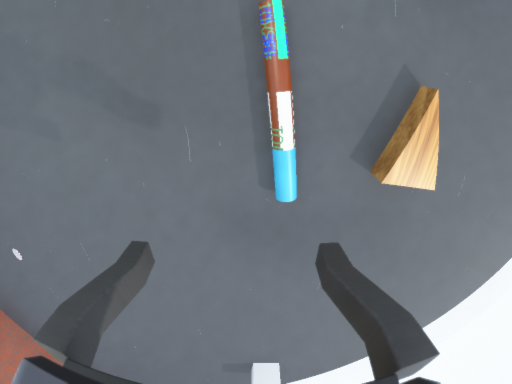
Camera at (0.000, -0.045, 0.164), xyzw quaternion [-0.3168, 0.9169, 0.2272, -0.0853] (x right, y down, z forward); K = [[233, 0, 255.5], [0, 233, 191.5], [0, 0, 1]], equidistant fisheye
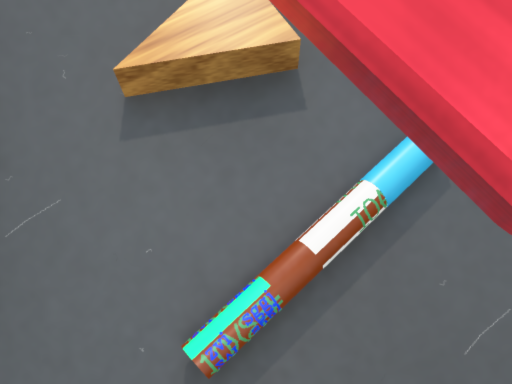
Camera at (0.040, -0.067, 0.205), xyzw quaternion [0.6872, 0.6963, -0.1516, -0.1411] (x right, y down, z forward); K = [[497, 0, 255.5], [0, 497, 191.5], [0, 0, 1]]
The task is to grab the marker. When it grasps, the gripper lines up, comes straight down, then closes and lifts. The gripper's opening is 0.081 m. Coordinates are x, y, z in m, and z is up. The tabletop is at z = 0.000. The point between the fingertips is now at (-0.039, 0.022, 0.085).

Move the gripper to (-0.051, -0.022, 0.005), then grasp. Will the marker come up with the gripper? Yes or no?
Yes

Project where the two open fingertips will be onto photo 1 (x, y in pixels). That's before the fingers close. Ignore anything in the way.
(233, 148) and (342, 150)

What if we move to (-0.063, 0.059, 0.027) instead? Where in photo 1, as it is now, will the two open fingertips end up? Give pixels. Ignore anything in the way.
(184, 244) and (286, 244)

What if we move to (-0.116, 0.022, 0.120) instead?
(273, 364) and (407, 340)

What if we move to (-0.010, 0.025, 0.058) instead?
(124, 199) and (263, 200)

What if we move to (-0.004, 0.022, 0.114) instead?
(61, 251) and (261, 268)
